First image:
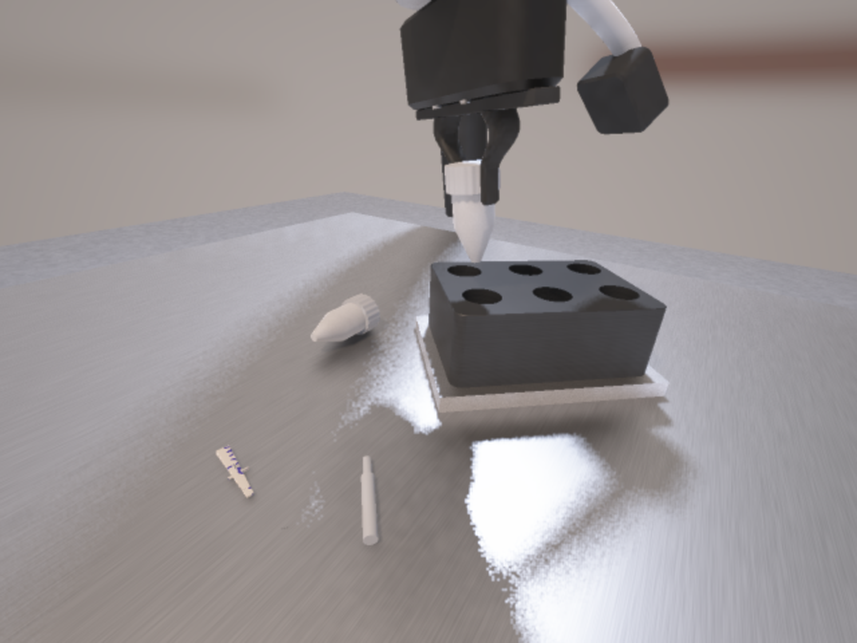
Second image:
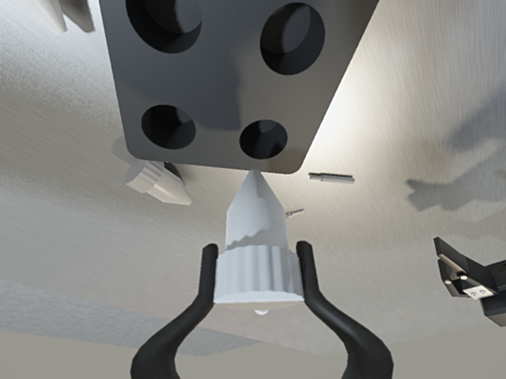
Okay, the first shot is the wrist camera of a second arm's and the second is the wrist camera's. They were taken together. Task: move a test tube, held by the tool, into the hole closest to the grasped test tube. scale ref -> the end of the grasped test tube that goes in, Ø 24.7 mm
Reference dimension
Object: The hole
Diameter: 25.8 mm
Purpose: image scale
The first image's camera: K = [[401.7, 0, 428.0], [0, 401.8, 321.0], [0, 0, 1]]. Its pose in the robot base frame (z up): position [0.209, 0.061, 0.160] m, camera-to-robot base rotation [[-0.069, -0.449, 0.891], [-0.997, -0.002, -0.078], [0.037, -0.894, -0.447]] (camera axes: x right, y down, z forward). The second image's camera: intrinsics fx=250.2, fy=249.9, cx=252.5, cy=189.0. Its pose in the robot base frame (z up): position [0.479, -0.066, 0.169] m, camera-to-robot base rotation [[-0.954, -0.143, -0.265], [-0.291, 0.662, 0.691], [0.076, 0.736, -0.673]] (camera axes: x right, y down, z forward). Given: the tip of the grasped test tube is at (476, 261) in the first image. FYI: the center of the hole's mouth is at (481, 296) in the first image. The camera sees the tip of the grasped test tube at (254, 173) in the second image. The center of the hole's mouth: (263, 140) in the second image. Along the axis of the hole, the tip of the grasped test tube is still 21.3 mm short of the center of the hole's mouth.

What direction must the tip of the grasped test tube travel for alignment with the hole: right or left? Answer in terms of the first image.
Right
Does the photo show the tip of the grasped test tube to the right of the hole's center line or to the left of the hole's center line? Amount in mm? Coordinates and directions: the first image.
5.8 mm left
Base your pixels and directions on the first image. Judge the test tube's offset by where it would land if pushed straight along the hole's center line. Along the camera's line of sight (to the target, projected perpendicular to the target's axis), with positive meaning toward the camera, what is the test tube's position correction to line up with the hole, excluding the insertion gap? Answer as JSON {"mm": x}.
{"mm": 4.1}
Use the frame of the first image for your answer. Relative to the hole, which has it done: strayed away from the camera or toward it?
away
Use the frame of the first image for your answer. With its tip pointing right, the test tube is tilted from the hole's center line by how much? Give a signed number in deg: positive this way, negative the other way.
8
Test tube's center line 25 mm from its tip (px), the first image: (474, 221)
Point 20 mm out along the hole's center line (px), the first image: (485, 266)
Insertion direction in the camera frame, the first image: [-0.04, 0.89, 0.45]
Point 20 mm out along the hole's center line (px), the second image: (267, 166)
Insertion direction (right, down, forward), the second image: [-0.08, -0.74, 0.67]
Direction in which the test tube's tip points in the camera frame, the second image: [-0.02, -0.81, 0.58]
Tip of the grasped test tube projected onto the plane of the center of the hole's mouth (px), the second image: (251, 146)
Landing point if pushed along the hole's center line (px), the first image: (473, 292)
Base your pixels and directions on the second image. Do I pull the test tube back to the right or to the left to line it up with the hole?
right
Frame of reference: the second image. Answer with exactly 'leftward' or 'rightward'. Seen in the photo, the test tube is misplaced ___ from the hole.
leftward
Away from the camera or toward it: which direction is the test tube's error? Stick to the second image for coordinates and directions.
Away from the camera.
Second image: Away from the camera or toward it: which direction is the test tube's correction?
Toward the camera.
